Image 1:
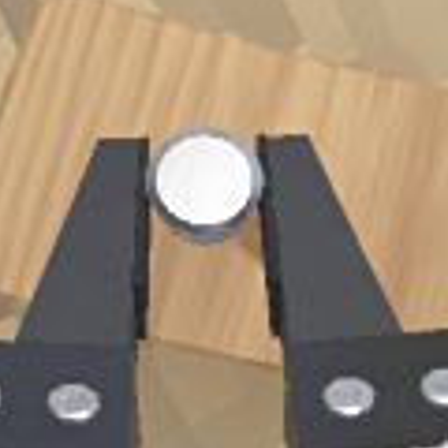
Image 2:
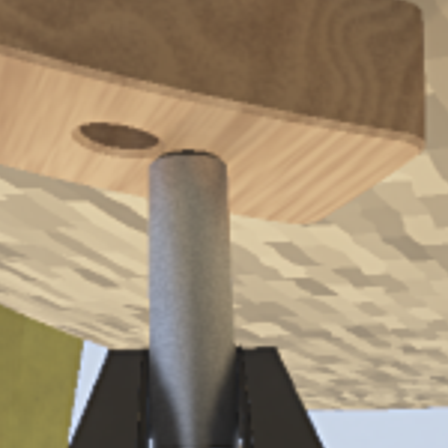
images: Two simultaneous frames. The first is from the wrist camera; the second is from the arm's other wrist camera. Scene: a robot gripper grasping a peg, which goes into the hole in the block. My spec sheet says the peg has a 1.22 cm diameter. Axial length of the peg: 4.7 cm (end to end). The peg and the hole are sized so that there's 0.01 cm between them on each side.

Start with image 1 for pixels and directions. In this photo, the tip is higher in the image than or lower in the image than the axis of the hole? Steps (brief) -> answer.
Tip at (204, 205), hole at (280, 223)
Gap along the axis ≈ 0.7 mm
Pushed straight in, it lands at (204, 206)
Its miss has a component of 16.8 px up in the image
Scale that way ≈ 6.56 px/mm
Offset = 16.8 / 6.56 = 2.6 mm
=> higher

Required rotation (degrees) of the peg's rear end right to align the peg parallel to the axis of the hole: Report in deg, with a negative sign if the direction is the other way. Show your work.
Tip at (204, 205)
30 mm back along its center line: (204, 191)
If it were straight, that would be at (238, 192)
The difference has a component of 33.7 px left
At about 8.55 px/mm, that's 33.7 / 8.55 = 3.9 mm
Its rear end leans asin(3.9 / 30) = 7° that way, so its tip points right
=> 7

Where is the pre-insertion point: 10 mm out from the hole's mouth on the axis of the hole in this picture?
(294, 219)

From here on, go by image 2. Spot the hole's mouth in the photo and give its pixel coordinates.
(118, 141)

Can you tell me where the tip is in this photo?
(187, 160)

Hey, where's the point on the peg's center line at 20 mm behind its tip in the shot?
(190, 283)

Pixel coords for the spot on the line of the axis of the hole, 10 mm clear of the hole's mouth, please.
(108, 201)

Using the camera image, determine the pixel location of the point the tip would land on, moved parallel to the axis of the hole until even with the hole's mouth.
(187, 156)

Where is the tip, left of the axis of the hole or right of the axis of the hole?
right

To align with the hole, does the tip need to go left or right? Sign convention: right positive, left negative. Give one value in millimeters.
-10.9
